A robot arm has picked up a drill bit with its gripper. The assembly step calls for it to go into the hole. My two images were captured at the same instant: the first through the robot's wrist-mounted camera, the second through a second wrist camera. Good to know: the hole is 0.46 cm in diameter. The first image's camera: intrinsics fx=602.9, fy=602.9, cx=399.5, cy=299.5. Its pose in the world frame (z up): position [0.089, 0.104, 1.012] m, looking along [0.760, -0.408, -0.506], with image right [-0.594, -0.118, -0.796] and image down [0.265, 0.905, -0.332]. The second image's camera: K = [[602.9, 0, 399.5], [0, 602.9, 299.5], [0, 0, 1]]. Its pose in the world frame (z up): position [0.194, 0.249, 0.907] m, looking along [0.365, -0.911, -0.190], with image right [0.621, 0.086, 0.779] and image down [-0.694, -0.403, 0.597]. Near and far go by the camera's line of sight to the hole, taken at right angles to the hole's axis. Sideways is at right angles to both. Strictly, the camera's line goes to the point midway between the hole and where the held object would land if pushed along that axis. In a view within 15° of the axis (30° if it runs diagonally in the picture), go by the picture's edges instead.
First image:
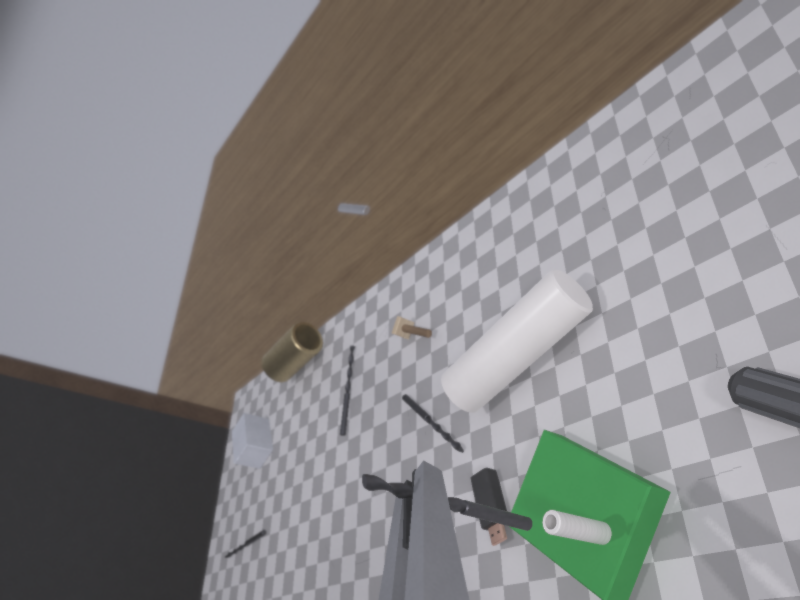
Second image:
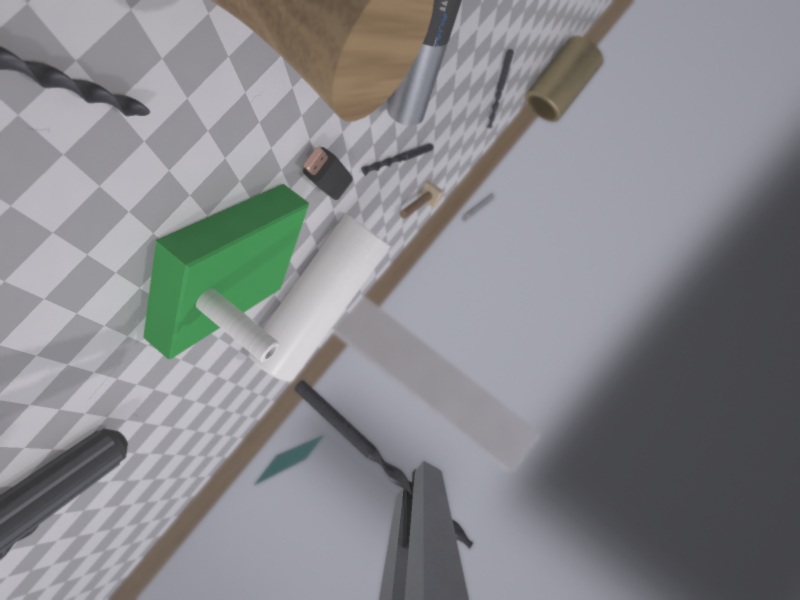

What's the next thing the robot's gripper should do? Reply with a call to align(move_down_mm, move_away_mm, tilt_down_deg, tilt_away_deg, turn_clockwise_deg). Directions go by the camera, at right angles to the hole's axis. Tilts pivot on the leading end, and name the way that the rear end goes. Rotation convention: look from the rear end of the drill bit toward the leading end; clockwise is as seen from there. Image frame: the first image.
align(-2.0, 2.6, 2, 3, 0)
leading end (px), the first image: (528, 524)
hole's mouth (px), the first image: (550, 521)
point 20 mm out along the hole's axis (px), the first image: (505, 512)
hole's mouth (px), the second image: (270, 352)
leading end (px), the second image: (298, 384)
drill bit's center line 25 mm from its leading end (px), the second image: (365, 446)
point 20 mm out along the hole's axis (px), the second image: (324, 397)
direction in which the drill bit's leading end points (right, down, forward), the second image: [-0.75, -0.64, 0.18]
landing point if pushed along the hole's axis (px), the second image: (264, 355)
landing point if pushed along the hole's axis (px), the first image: (556, 530)
